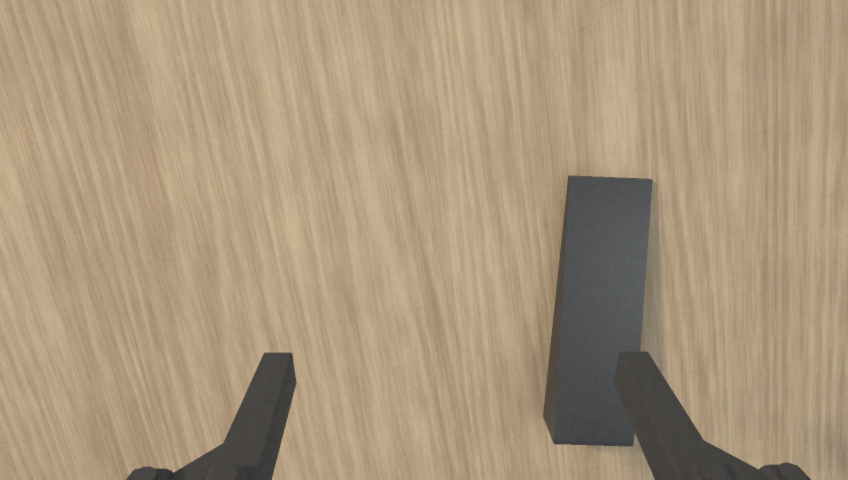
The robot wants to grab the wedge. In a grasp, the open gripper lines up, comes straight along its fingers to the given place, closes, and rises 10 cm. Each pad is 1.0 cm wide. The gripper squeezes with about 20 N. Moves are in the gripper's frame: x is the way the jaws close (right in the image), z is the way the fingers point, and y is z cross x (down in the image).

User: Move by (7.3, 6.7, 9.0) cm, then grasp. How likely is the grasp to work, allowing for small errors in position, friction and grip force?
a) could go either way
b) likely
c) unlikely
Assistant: b

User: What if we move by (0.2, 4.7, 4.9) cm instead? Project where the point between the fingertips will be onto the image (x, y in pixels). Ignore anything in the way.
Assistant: (448, 374)

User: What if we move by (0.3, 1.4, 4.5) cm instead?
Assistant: (457, 307)
